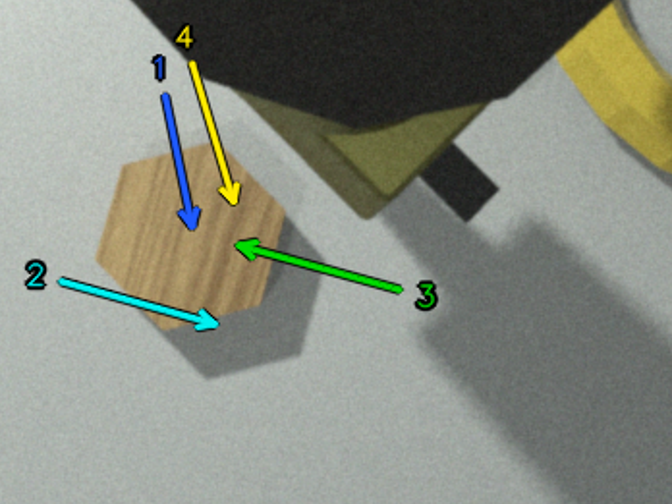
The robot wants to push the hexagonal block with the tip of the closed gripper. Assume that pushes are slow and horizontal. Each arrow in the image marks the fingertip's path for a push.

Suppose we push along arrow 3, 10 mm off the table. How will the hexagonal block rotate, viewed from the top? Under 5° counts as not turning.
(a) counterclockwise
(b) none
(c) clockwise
b
